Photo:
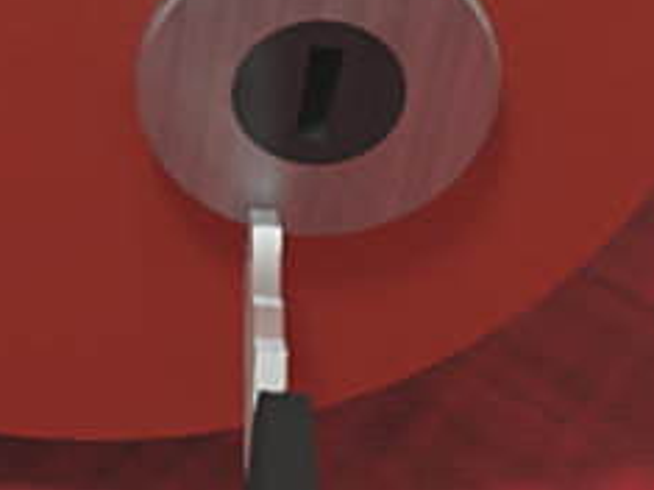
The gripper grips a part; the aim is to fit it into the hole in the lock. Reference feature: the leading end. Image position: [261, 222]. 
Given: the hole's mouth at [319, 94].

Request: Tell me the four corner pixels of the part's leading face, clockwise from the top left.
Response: [250, 208], [276, 210], [273, 235], [247, 233]
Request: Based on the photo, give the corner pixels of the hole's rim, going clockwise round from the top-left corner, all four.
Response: [311, 45], [345, 49], [326, 141], [293, 137]
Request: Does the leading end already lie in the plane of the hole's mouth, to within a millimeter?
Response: yes
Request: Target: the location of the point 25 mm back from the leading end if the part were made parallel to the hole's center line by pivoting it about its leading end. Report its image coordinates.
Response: [272, 447]
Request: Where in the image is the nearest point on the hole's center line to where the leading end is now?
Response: [319, 98]
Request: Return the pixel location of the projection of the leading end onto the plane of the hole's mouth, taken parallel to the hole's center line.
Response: [261, 217]
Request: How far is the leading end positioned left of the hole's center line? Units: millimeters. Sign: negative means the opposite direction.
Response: 6
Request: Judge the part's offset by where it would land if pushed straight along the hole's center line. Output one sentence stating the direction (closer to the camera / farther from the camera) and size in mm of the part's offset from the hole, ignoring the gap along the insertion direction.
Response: The part is 13 mm farther from the camera.
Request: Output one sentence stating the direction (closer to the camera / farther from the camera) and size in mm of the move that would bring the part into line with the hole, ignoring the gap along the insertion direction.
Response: Move it 13 mm closer to the camera.
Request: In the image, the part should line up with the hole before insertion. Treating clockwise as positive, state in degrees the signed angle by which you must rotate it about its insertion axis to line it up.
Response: +3°
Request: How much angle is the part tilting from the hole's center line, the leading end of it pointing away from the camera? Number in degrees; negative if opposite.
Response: 2
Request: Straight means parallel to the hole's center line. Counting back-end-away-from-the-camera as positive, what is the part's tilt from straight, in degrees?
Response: -2 degrees
